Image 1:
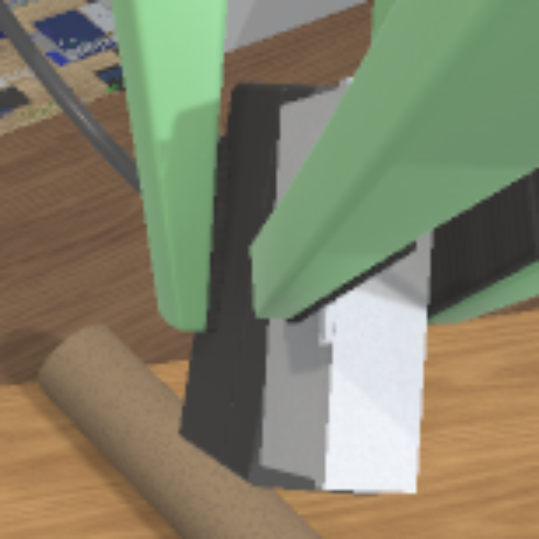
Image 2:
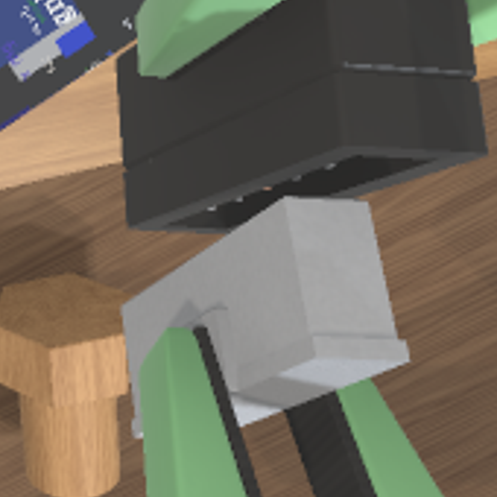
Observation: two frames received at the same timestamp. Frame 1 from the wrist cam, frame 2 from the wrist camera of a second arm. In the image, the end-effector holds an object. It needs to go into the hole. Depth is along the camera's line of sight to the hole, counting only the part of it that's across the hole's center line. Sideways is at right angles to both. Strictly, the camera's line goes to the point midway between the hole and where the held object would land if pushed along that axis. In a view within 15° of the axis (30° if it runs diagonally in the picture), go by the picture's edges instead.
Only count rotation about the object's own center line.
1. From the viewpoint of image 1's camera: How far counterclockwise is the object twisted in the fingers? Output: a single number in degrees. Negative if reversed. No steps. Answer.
0

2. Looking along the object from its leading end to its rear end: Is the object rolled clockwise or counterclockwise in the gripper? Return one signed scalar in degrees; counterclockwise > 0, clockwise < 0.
0
